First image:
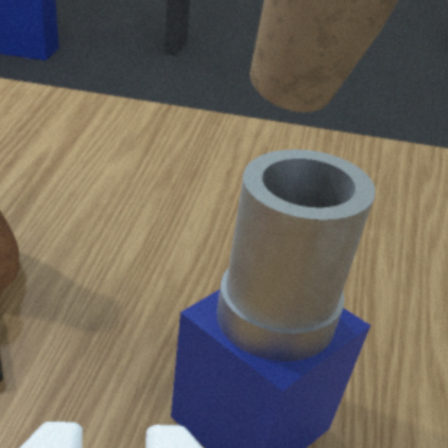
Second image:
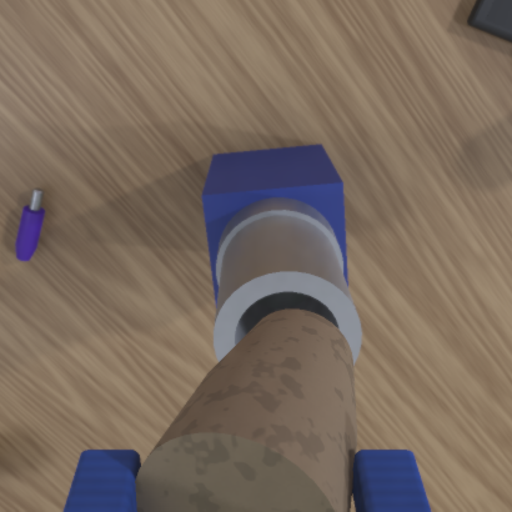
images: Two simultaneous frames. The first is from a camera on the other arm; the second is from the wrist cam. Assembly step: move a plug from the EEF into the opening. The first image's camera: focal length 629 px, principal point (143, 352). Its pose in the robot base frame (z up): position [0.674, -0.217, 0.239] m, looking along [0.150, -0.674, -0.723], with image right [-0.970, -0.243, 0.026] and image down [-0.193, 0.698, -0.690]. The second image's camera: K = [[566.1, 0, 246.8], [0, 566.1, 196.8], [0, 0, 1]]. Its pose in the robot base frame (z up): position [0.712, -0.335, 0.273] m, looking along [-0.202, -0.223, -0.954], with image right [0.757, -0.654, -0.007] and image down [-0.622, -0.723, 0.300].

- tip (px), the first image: (291, 82)
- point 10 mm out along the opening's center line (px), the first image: (315, 153)
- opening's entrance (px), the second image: (287, 339)
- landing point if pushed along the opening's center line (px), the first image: (268, 198)
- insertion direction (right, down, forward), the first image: [-0.03, 0.69, 0.72]
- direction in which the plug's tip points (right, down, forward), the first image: [-0.17, 0.49, 0.86]
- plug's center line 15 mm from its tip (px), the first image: (313, 32)
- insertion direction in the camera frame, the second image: [0.01, -0.30, 0.95]
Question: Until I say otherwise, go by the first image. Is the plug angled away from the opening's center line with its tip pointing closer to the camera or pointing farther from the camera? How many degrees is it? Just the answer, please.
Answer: 11° farther
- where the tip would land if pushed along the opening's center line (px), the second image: (288, 282)
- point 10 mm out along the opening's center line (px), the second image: (289, 359)
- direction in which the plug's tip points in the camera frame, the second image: [0.29, -0.27, 0.92]
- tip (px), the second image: (299, 358)
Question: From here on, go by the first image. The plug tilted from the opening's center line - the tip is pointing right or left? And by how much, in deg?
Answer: 12° left
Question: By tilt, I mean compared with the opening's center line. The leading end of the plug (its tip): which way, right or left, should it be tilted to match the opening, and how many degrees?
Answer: Right, 12°
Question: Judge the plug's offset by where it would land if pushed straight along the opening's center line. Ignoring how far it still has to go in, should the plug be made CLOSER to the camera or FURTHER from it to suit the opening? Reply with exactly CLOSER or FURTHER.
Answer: FURTHER
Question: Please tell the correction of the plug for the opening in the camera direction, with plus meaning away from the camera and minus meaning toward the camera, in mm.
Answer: +13.8 mm
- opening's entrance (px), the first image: (308, 181)
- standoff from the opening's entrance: 36.6 mm
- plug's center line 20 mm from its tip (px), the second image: (276, 415)
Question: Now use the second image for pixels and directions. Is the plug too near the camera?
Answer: Yes
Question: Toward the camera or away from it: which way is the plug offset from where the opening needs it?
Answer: Toward
